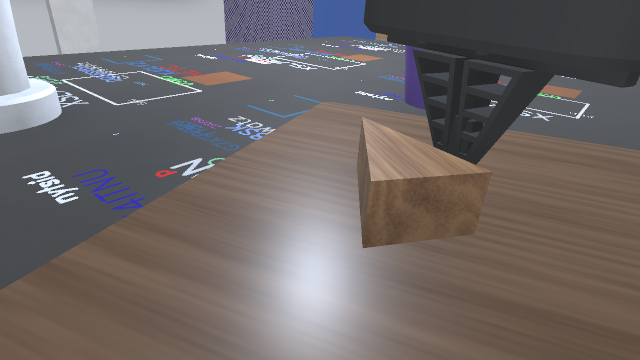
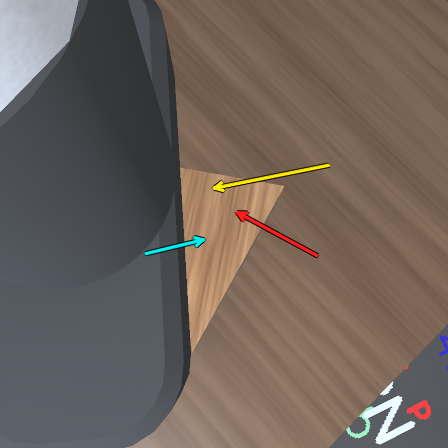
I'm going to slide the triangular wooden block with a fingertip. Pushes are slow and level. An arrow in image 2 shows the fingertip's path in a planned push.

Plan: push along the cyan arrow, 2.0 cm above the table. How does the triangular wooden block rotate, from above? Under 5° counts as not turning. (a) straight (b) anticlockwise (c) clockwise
a
